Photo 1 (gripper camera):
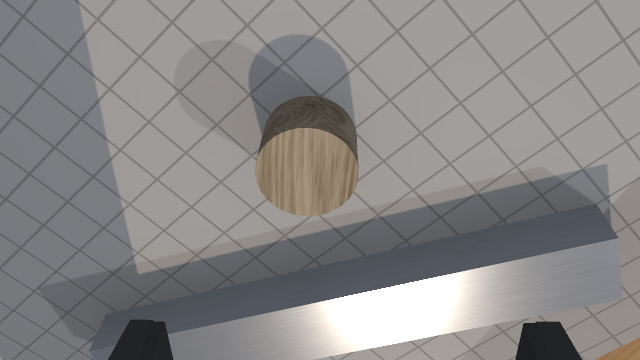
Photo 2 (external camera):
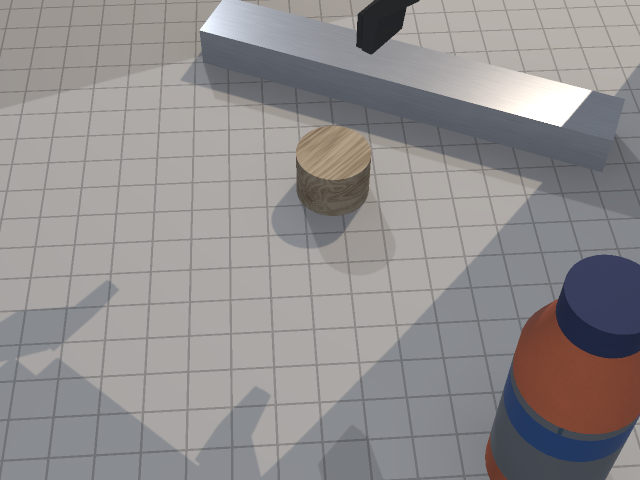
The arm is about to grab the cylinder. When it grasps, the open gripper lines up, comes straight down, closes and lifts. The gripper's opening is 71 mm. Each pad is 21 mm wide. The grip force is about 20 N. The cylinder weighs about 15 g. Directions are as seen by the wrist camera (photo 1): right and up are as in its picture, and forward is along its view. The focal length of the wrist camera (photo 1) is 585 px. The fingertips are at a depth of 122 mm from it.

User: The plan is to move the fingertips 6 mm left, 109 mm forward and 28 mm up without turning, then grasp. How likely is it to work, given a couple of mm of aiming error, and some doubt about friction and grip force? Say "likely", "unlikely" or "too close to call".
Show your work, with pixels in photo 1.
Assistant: Open fingertips: [226, 203] and [406, 203]
Their height above the table: 6 mm
Way in: clear.
The fingers overlap it by 19 mm from their tips.
They only catch its edge, so the first finger pushes it aside.
Answer: unlikely
